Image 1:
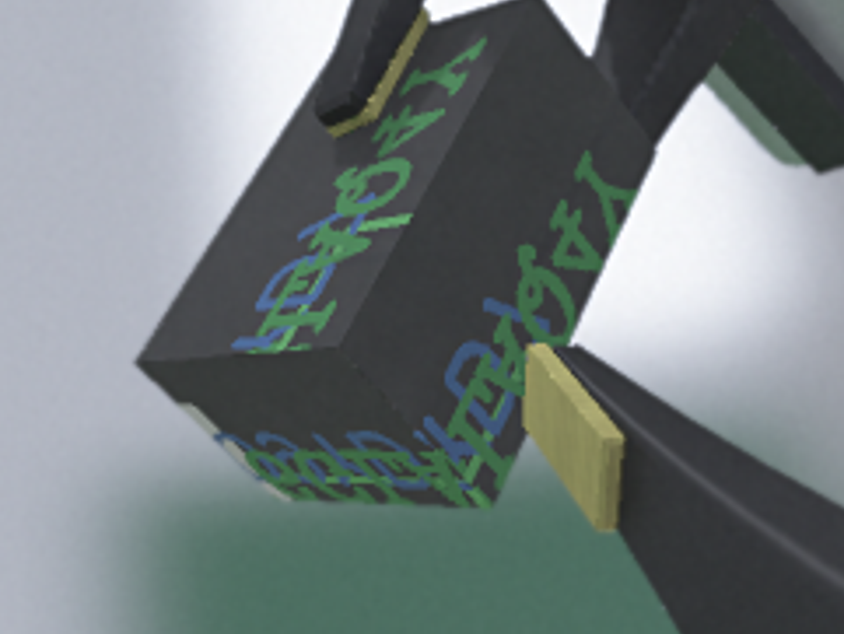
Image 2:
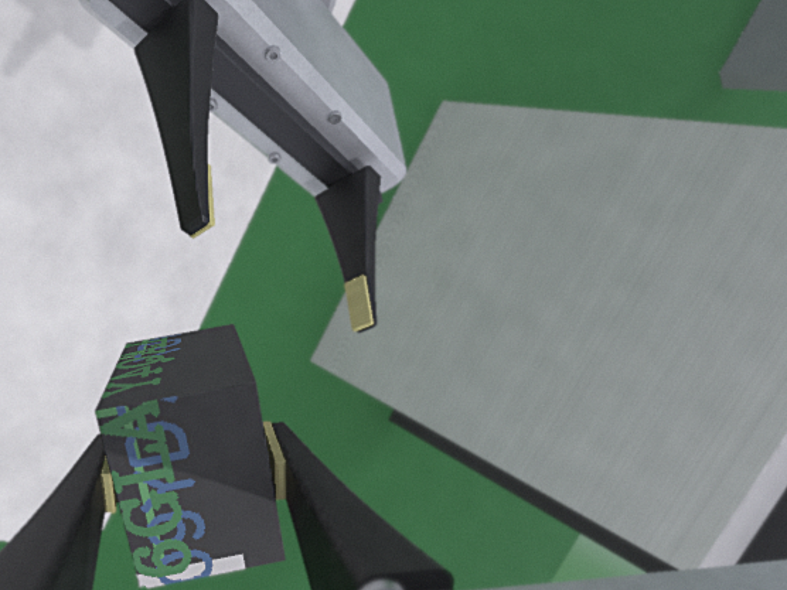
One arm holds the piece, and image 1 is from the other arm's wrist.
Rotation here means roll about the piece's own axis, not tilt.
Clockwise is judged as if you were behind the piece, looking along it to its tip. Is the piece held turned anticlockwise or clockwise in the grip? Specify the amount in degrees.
8° anticlockwise
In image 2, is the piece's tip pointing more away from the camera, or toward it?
away
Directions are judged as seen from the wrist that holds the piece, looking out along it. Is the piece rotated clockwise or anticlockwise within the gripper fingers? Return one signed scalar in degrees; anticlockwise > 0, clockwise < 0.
8
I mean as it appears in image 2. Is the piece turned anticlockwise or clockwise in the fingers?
anticlockwise
